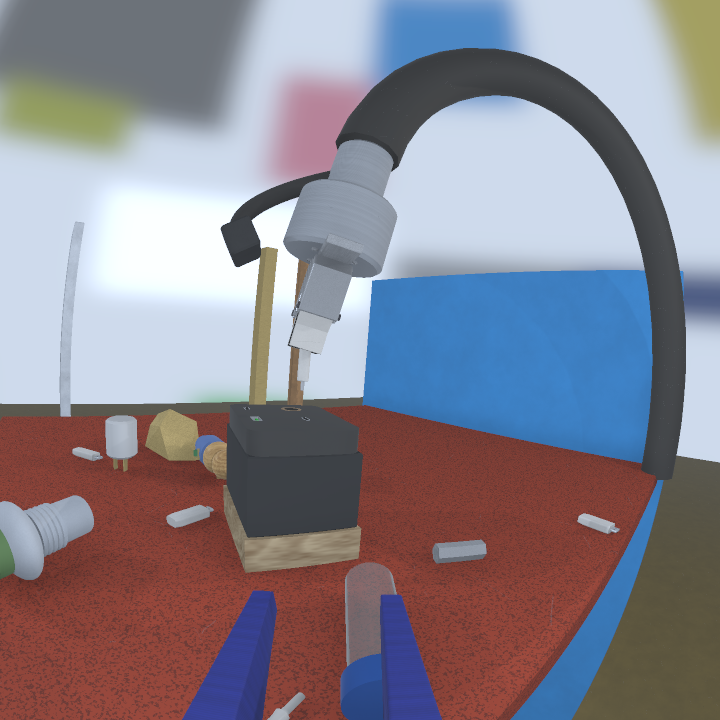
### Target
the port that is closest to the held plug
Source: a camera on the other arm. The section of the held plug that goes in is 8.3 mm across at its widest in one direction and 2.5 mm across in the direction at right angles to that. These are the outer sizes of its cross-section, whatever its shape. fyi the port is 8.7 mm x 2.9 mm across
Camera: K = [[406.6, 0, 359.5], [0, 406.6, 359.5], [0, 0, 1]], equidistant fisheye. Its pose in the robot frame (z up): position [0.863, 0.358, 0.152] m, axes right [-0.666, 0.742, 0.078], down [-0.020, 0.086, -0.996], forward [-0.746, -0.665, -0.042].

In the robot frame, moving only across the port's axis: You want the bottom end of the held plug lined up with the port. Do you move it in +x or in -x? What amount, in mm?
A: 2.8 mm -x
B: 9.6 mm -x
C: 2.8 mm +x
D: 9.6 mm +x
C
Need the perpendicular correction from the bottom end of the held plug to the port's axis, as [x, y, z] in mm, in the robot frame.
[2.8, 9.2, 0.0]
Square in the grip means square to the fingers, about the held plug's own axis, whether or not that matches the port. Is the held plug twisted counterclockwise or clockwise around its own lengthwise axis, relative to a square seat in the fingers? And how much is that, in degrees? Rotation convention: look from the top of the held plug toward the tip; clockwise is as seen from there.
Can't tell exactly from this view: probably between 31 deg clockwise and 10 deg counterclockwise. A closer look or another angle would help.
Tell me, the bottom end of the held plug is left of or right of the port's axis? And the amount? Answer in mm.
Left, 3.9 mm
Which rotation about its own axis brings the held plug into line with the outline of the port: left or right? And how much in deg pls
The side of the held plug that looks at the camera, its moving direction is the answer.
Can't tell exactly from this view: probably between 10 deg left and 31 deg right. I'd look again from closer, or from another side.
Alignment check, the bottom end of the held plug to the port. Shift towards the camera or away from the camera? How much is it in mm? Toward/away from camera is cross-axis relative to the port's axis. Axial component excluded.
Can't tell exactly from this view: somewhere between 12.0 mm towards and 3.0 mm away. A closer look or another angle would help.
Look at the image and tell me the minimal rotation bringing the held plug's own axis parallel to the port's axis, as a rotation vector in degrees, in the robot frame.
[3, -1, 0]
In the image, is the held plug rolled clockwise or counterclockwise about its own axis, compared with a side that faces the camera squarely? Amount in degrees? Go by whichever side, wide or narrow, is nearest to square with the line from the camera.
Can't tell exactly from this view: somewhere between 14 deg clockwise and 27 deg counterclockwise. A closer look or another angle would help.
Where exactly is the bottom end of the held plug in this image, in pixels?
[302, 389]
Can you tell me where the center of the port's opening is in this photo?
[305, 418]
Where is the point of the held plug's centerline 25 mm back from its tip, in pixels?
[304, 355]
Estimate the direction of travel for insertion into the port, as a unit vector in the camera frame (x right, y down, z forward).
[-0.08, 1.00, 0.04]
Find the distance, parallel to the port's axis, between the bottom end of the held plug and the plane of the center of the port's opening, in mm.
19.6 mm
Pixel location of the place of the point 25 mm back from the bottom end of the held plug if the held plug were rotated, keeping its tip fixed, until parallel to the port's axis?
[304, 355]
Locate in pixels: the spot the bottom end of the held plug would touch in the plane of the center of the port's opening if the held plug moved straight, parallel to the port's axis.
[300, 416]
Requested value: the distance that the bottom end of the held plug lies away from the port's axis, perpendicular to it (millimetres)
9.6 mm
